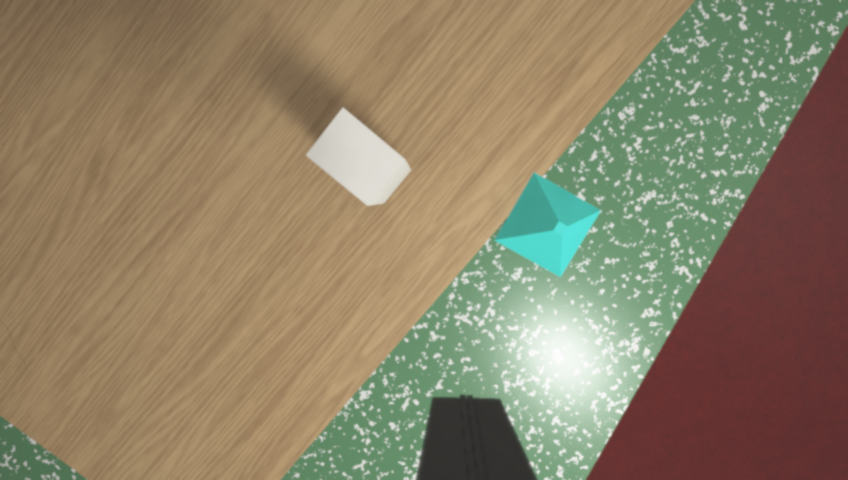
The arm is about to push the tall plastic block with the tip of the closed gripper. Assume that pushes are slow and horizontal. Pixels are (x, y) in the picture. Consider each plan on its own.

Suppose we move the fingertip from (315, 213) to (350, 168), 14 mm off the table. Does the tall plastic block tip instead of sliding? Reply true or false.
false

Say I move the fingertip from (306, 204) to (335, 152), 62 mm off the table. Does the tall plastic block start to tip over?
Yes.

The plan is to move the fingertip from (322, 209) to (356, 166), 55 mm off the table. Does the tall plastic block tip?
Yes.

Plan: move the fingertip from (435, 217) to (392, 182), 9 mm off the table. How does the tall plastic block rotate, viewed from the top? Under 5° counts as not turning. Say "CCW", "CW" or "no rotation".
no rotation

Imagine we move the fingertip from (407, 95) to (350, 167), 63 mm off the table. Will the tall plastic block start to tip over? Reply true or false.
true
